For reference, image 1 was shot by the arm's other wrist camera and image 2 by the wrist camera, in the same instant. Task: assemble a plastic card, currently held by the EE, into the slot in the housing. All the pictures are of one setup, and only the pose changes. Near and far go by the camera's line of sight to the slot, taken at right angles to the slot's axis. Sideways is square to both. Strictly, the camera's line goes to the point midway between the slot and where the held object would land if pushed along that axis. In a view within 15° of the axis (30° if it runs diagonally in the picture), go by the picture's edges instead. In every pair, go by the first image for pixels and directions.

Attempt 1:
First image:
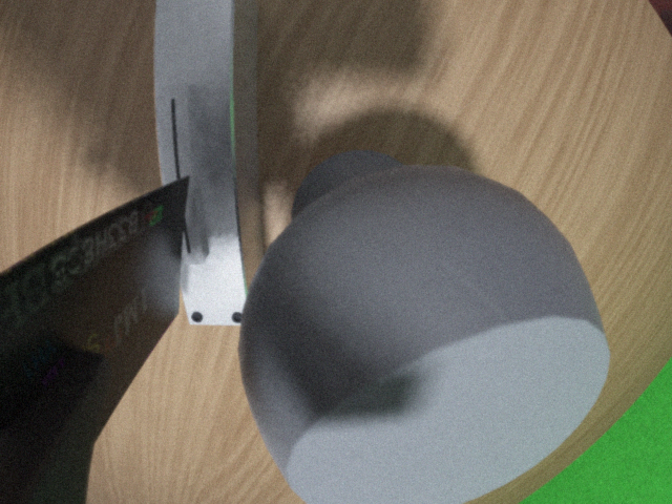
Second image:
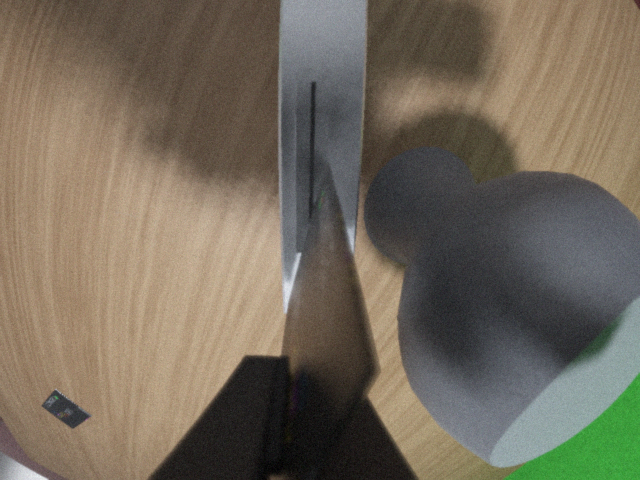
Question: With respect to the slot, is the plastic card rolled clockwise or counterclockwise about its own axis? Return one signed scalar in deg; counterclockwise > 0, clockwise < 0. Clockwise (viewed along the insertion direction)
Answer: -14

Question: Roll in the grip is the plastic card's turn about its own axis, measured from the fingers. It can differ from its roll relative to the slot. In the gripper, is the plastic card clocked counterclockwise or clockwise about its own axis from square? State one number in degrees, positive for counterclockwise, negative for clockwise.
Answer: -14
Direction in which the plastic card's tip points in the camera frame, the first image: [-0.01, -0.38, 0.93]

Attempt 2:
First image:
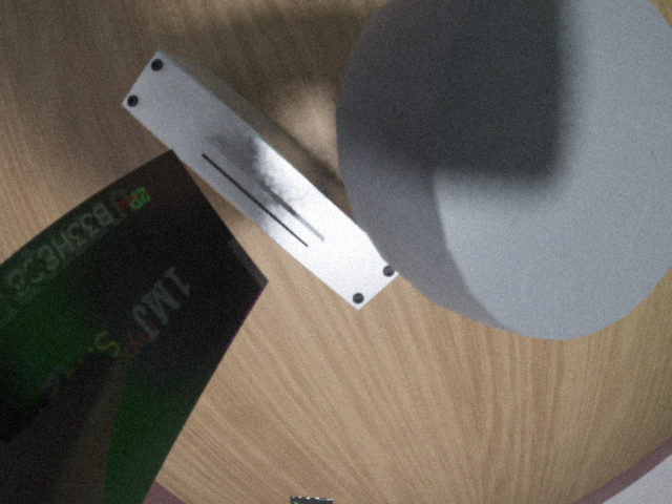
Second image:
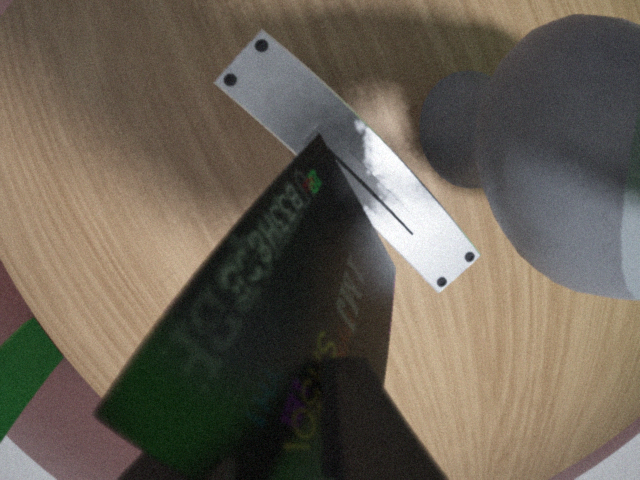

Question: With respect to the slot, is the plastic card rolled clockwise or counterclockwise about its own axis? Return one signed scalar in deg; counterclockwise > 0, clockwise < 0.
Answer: -16

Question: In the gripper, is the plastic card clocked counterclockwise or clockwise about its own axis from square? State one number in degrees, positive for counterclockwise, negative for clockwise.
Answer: 33
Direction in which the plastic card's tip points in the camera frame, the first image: [0.24, -0.55, 0.80]

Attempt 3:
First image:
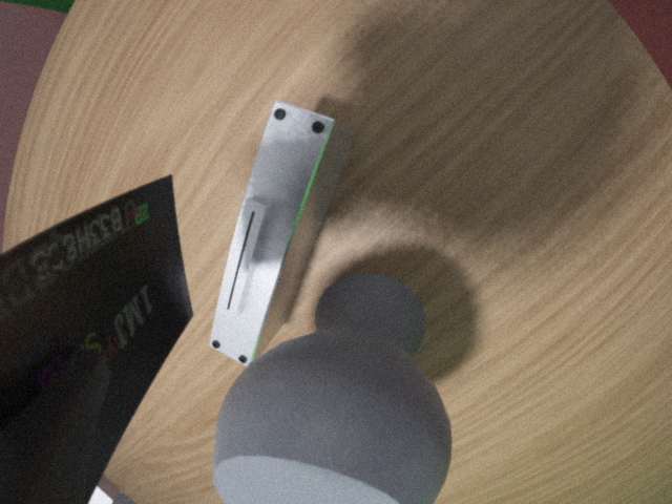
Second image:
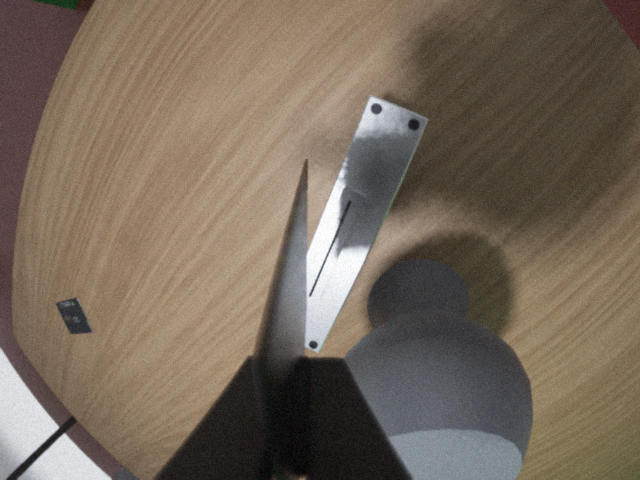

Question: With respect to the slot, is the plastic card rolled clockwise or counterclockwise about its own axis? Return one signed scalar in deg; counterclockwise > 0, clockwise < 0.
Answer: 19

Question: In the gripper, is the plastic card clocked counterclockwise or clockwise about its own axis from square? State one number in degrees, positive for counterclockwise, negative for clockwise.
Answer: 0
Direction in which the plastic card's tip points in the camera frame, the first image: [-0.01, -0.38, 0.93]

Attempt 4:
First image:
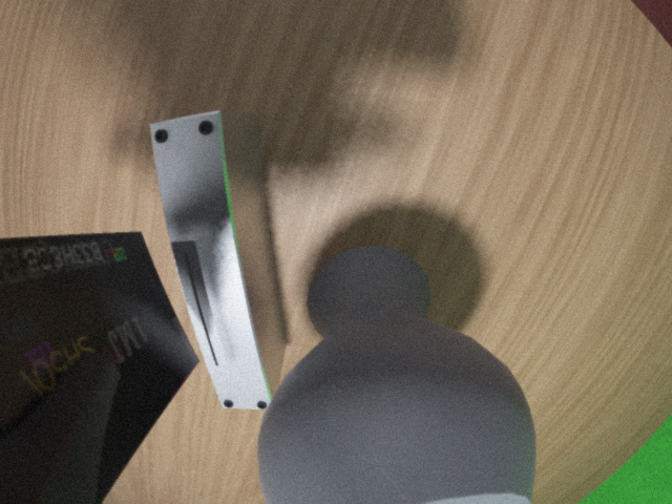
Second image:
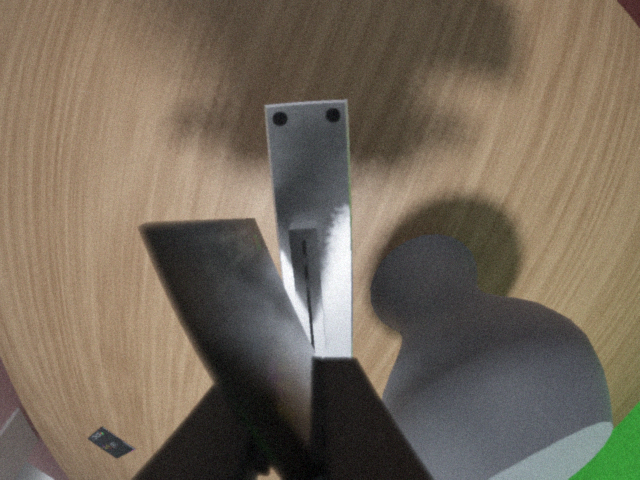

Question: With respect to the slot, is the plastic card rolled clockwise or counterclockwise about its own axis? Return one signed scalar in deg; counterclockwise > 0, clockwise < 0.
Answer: 18

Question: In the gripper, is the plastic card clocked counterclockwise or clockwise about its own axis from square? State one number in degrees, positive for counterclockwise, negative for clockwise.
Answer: 24
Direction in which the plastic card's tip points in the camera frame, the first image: [-0.10, -0.07, 0.99]

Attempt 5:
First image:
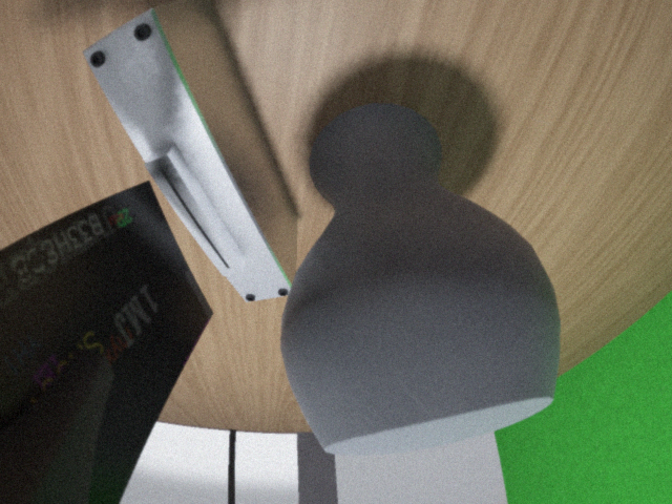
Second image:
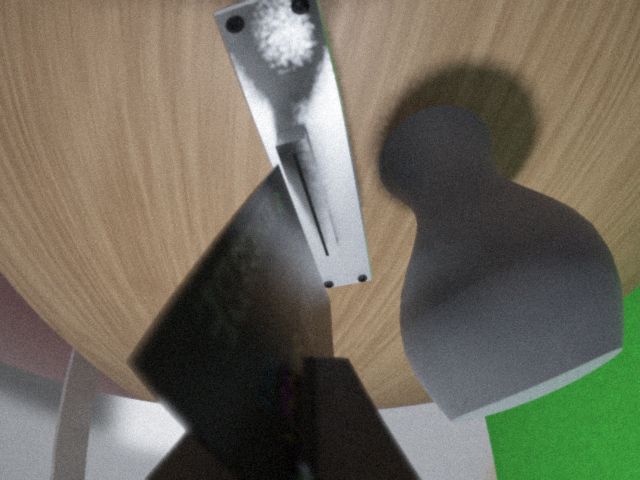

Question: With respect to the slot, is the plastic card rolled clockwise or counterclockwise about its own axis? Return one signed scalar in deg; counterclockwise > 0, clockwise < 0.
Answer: 5

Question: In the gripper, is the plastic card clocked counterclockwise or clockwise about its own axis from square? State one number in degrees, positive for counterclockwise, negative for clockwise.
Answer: 20
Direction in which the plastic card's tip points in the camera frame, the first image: [-0.01, -0.38, 0.93]

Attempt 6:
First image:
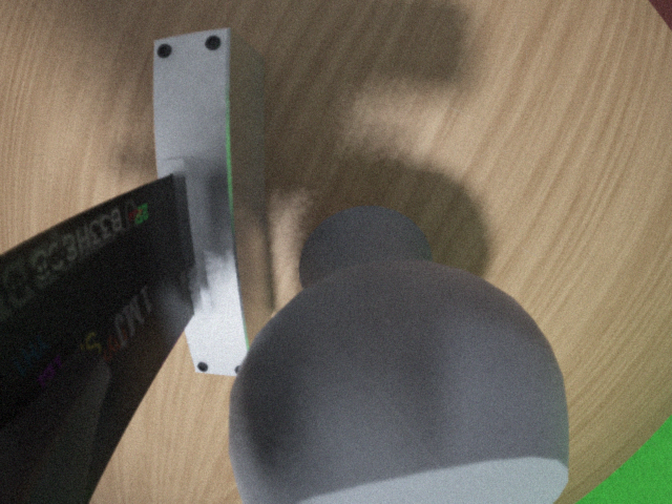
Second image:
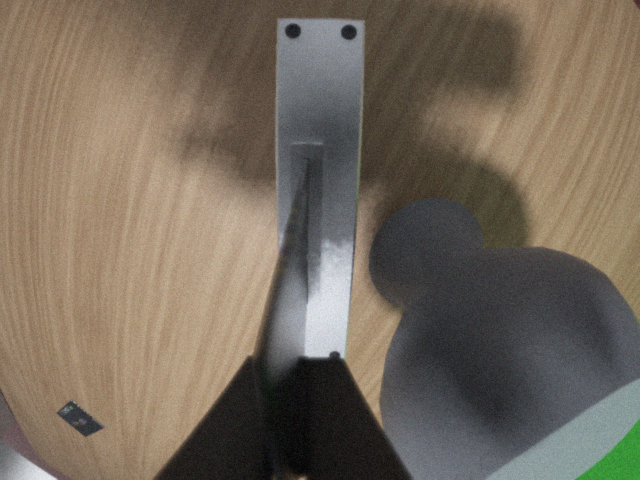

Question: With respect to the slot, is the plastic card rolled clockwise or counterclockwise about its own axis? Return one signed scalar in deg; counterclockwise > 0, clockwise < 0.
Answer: 0

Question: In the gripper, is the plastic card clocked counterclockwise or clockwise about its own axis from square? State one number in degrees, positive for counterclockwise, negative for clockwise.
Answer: 0
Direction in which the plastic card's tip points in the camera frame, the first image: [-0.01, -0.38, 0.93]
